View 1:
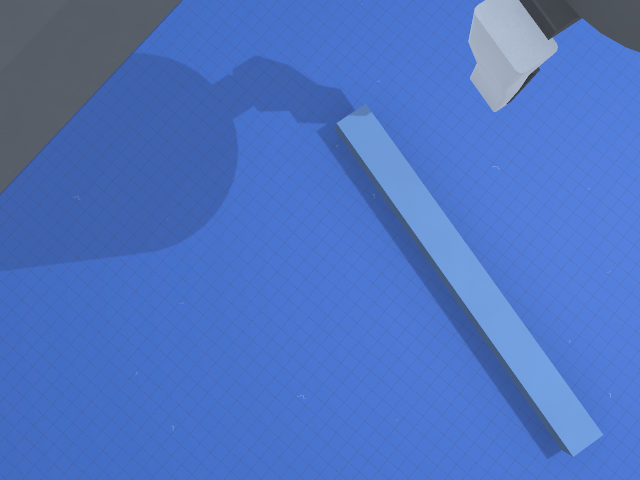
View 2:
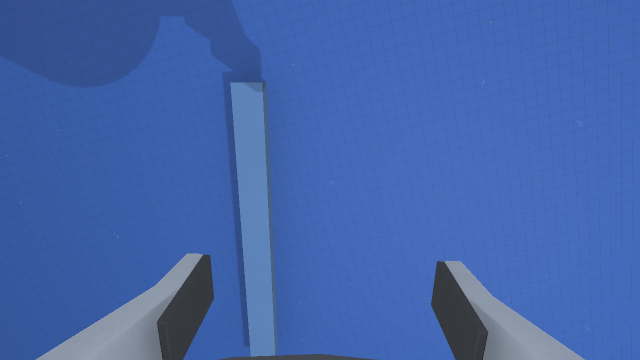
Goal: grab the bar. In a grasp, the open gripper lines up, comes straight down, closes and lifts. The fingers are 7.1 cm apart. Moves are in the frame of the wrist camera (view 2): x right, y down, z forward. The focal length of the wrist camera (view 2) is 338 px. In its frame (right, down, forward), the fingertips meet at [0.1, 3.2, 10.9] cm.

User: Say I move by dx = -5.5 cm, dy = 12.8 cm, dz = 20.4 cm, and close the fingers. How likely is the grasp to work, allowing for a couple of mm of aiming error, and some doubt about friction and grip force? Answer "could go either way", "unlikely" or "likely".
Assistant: likely

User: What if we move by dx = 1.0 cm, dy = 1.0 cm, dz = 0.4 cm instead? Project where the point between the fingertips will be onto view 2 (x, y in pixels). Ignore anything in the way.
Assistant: [353, 307]

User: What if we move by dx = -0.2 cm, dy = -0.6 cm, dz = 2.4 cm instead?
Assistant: [315, 247]

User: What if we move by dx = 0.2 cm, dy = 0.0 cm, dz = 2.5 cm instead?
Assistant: [326, 261]

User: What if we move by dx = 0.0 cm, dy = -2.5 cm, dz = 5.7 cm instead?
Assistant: [321, 194]
